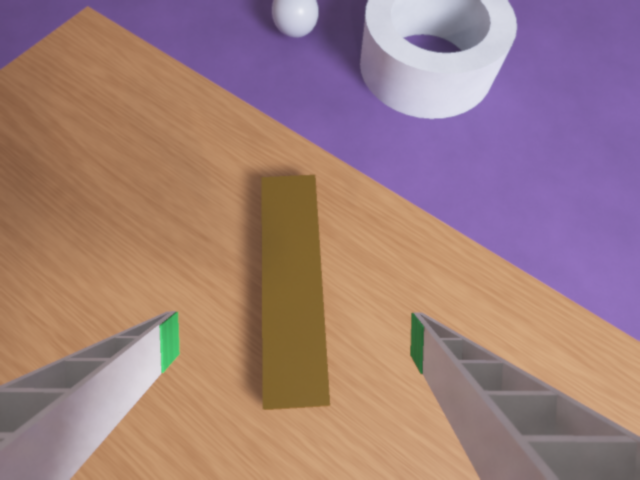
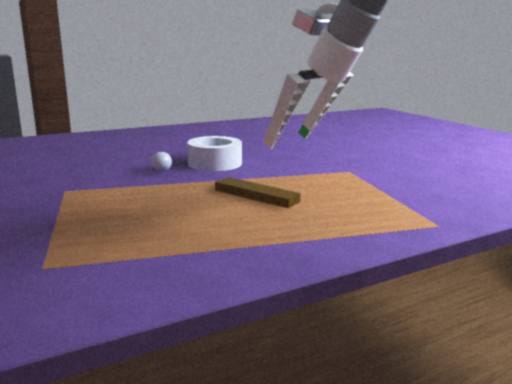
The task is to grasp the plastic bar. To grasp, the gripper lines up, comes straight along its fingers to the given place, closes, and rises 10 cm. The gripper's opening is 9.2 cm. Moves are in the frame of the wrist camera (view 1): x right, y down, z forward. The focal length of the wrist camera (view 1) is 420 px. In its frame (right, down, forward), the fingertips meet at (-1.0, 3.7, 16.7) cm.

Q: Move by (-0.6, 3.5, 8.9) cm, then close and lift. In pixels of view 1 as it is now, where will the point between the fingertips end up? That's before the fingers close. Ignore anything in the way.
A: (294, 357)

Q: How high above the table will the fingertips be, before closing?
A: 1.0 cm

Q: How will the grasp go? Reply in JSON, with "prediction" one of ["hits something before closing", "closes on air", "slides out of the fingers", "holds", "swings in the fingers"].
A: {"prediction": "holds"}

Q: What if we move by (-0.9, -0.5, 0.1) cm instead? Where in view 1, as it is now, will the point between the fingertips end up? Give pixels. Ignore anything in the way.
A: (272, 320)

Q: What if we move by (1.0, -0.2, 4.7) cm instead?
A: (319, 309)
